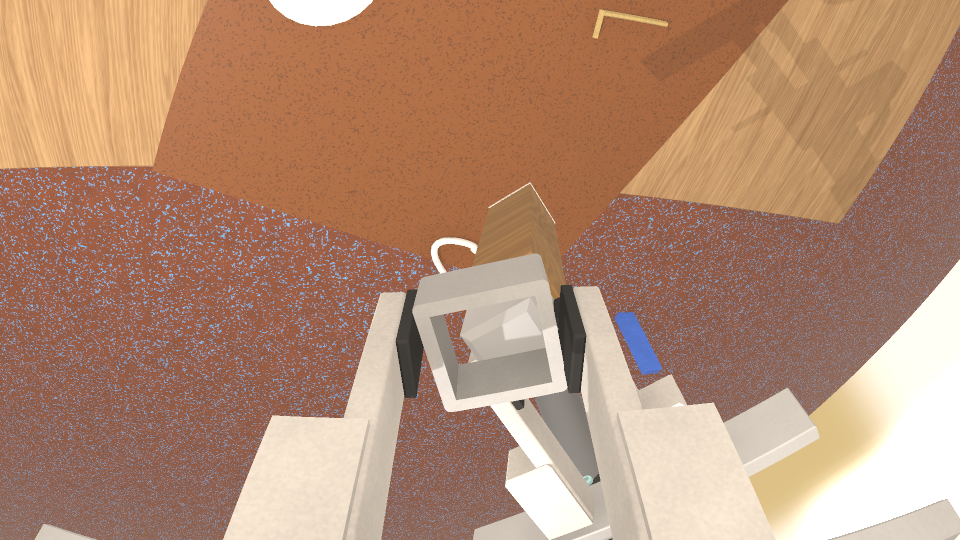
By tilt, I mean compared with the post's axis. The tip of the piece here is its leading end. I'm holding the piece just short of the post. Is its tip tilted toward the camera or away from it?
Toward the camera.
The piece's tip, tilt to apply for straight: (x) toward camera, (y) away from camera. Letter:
y
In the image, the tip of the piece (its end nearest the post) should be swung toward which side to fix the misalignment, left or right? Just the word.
right
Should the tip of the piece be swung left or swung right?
It should be swung right.
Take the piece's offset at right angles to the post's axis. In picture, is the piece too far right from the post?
No
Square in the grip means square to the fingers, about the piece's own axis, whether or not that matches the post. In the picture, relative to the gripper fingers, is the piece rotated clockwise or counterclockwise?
It's rotated counterclockwise.
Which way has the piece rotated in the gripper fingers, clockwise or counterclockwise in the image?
Counterclockwise
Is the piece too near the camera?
Yes
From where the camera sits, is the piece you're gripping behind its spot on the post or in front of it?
In front
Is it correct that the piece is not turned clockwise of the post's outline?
No
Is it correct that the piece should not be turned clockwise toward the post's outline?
Yes
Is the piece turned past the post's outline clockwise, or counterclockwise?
clockwise
